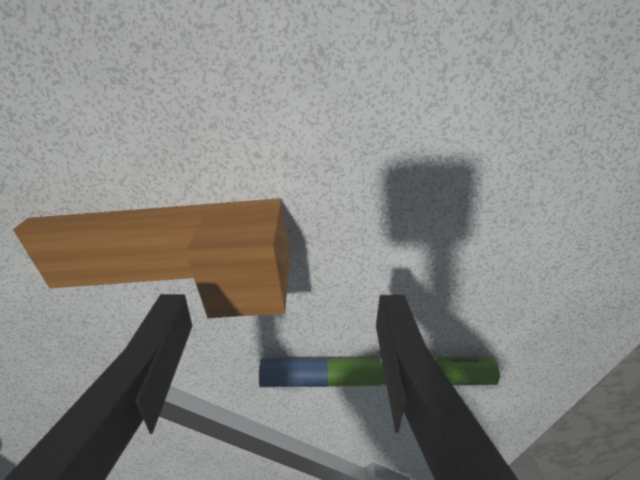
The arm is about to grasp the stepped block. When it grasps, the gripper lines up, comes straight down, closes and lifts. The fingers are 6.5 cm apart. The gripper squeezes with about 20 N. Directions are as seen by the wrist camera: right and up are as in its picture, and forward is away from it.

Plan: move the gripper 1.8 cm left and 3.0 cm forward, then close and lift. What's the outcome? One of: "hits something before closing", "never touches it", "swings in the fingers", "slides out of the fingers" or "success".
success

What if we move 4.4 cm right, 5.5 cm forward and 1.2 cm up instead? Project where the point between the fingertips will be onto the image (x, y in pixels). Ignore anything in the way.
(383, 264)

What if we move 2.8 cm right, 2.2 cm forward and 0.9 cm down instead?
(358, 322)

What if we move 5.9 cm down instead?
(283, 479)

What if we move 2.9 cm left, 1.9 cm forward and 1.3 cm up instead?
(215, 268)
